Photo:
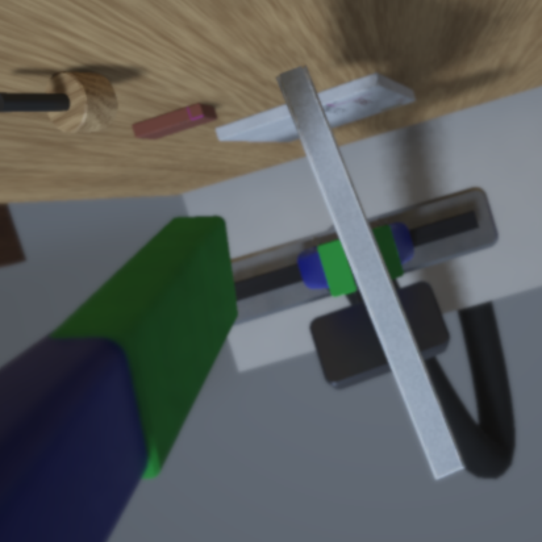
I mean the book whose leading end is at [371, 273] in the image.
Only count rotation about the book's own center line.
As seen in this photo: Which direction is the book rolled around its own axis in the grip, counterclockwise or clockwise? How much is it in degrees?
Counterclockwise, 5 deg
